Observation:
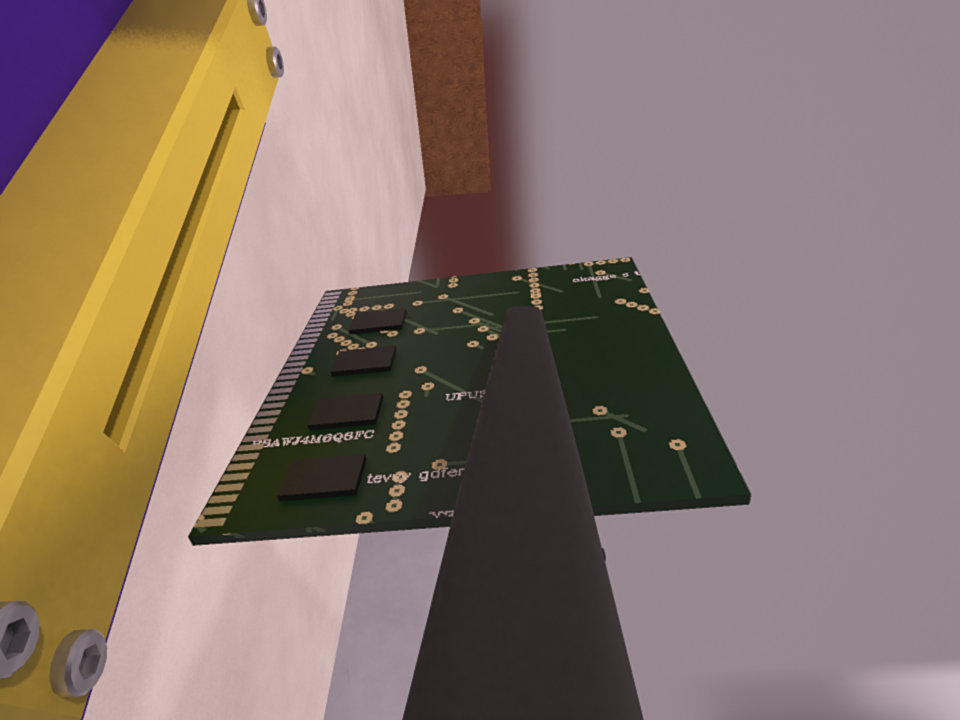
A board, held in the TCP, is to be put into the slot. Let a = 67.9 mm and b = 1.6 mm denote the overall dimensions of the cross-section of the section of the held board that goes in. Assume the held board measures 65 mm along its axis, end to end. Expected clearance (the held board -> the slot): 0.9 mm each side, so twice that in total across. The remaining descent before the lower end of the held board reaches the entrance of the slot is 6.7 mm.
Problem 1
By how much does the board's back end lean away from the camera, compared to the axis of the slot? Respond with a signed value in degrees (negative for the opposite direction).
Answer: -3
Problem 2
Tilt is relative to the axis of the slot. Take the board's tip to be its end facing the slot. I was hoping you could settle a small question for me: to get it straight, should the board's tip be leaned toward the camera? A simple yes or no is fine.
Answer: Yes
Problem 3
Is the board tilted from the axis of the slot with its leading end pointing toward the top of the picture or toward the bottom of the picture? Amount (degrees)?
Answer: 2 deg down
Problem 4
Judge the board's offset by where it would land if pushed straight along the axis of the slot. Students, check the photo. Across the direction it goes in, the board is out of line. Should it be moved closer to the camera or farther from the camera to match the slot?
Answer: Closer
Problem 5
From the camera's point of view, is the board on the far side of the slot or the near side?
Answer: The far side
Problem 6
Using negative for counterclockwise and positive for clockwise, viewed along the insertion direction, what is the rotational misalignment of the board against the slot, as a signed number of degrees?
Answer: +22°
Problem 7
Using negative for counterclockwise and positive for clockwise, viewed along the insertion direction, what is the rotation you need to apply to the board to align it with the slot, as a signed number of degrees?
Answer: -22°
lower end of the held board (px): (276, 382)
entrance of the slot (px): (192, 230)
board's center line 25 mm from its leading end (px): (423, 368)
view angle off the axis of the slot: 64 deg
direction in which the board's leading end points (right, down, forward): [-0.99, 0.10, 0.09]
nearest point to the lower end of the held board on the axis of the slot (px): (236, 227)
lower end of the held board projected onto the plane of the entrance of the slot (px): (237, 384)
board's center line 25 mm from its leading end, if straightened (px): (425, 373)
